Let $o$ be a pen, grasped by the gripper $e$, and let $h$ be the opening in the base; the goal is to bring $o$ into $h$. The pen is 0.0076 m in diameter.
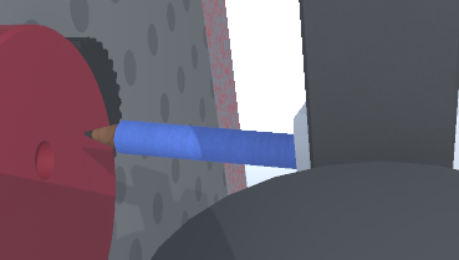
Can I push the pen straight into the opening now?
No. Swing the pen's tail end 6.4° toward the top of the picture and 10.0° to the far side, pivoting on its leading end. Move the pen 5.9 mm toward the bottom of the picture and 3.4 mm to the far side. Then guide it straight in.
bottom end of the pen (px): (85, 133)
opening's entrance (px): (44, 160)
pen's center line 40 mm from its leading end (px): (254, 148)
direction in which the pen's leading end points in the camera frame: [-0.99, -0.08, 0.12]
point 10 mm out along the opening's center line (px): (88, 158)
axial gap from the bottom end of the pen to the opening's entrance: 10.7 mm
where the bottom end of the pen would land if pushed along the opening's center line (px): (36, 135)
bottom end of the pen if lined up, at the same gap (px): (91, 158)
